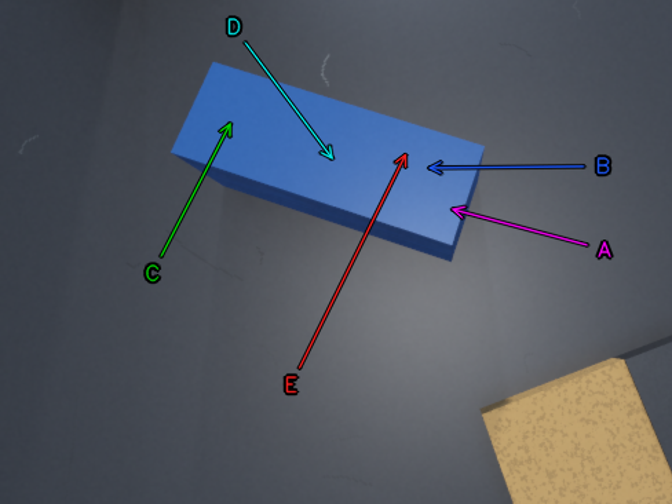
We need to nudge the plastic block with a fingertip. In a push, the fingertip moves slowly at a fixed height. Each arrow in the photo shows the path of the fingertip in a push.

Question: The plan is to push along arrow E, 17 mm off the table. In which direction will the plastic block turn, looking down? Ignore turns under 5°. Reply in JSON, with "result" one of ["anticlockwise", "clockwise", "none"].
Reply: {"result": "anticlockwise"}
